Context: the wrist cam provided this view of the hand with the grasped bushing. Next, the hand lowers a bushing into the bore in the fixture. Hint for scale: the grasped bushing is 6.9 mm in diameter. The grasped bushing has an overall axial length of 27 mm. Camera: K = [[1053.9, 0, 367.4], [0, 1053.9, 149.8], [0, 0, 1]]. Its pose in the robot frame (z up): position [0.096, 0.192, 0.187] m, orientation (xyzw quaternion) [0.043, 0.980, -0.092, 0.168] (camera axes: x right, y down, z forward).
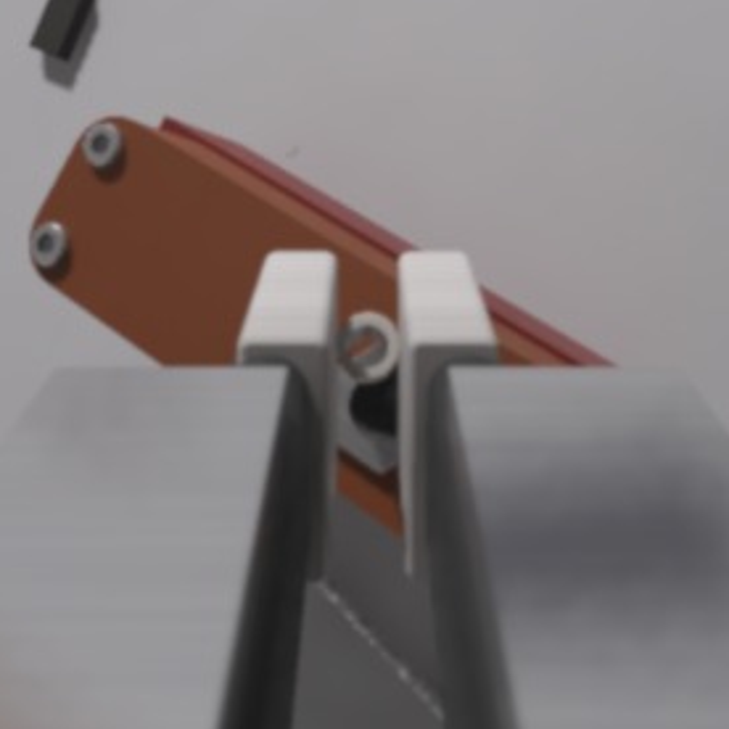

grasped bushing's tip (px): (367, 356)
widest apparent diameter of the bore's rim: 68 px
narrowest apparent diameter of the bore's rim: 62 px
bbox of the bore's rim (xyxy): [348, 373, 410, 440]
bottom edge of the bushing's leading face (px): (370, 383)
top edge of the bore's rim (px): (376, 373)
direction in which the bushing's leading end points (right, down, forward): [0.00, 0.23, 0.97]
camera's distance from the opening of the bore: 14.2 cm
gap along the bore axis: 3.1 mm
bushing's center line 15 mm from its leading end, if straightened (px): (324, 358)
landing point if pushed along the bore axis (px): (375, 356)
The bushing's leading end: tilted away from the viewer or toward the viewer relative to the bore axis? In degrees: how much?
away, 20 deg
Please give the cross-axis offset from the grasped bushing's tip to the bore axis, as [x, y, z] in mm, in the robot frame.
[-0.1, 6.6, 0.0]
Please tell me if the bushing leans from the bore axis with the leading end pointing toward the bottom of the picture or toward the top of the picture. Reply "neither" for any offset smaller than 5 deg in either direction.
neither
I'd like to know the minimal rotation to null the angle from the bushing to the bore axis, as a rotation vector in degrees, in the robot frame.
[-2, 20, 0]
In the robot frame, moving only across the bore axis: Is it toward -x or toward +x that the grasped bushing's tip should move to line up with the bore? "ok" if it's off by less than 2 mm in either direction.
ok
